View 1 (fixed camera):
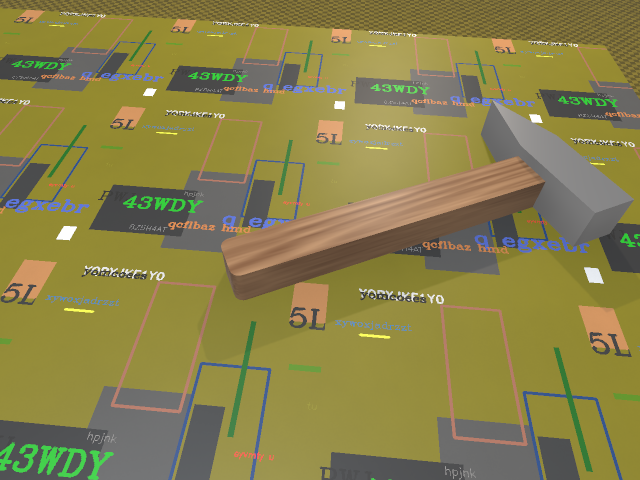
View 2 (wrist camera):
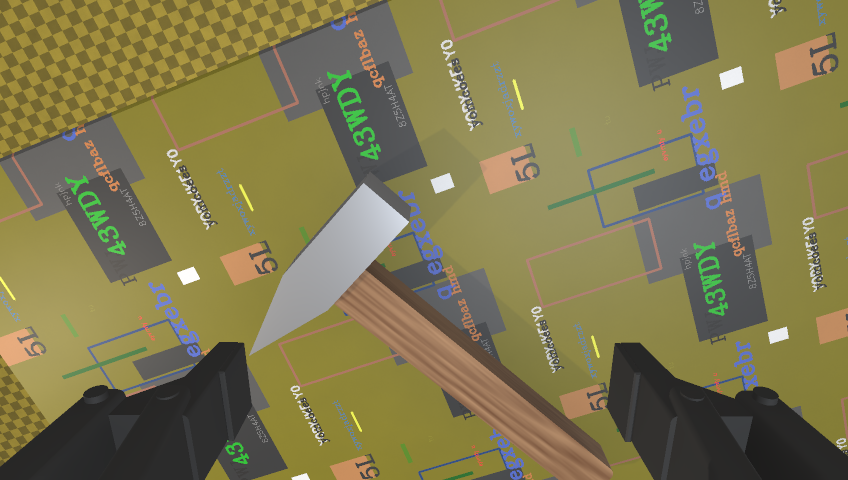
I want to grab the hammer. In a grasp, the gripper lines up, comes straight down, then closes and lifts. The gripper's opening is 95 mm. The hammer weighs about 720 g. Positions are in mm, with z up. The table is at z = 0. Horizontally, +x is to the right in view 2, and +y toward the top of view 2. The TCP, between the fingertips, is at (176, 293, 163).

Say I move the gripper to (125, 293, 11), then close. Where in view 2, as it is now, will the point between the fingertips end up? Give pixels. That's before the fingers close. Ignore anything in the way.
(335, 215)

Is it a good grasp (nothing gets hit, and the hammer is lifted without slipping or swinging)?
No.

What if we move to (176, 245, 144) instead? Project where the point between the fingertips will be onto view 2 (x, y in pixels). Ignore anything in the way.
(428, 467)

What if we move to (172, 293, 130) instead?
(418, 316)

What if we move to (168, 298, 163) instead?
(398, 356)
